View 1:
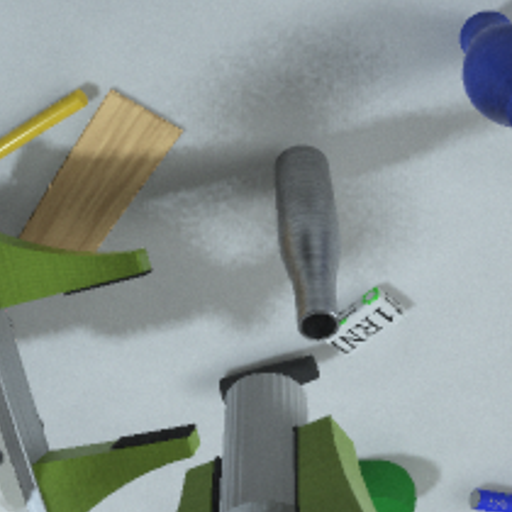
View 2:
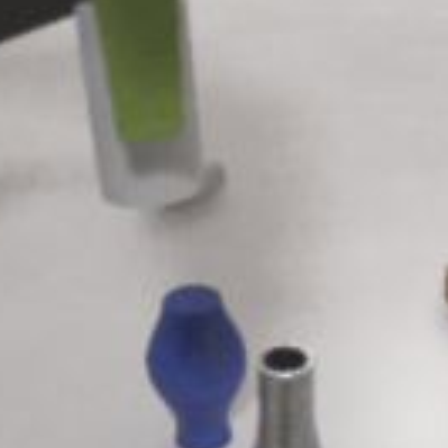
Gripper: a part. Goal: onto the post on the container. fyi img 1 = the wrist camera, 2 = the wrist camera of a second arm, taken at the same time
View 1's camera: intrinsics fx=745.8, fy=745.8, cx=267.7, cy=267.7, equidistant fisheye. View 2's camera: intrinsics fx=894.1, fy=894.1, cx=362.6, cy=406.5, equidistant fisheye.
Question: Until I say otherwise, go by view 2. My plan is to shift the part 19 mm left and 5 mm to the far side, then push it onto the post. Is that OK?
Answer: Not yet. That move goes the wrong way. Tilt the part's rear end 3° right, pivoting on its leading end. Shift the part 19 mm right and 5 mm to the far side. Then slide it straight on.

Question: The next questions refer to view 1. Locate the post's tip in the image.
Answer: (318, 326)

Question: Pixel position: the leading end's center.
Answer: (266, 401)

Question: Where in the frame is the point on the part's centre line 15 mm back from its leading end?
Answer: (266, 464)

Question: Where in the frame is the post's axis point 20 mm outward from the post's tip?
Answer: (325, 391)

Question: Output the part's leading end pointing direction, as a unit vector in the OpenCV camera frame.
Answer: [0.00, -0.61, 0.80]

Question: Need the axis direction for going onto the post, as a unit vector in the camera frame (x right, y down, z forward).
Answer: [-0.02, -0.64, 0.77]

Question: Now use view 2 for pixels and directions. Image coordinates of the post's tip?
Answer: (284, 359)

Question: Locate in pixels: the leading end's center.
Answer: (153, 186)

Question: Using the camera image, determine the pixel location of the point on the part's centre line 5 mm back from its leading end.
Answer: (148, 155)

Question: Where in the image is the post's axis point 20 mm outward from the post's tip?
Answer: (283, 255)

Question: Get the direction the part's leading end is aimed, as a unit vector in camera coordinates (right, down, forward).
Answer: [0.02, 0.79, 0.61]

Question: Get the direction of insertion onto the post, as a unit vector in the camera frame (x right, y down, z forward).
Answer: [-0.04, 0.80, 0.60]

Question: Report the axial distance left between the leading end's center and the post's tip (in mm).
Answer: 35

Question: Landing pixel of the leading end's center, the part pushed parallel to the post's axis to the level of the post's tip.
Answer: (171, 383)

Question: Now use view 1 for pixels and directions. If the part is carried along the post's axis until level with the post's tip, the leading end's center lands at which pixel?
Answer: (262, 277)

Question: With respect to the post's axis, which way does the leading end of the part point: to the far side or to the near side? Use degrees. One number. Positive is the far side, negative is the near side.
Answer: 3

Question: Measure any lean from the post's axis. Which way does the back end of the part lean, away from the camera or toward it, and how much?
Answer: Toward the camera, 3 degrees.
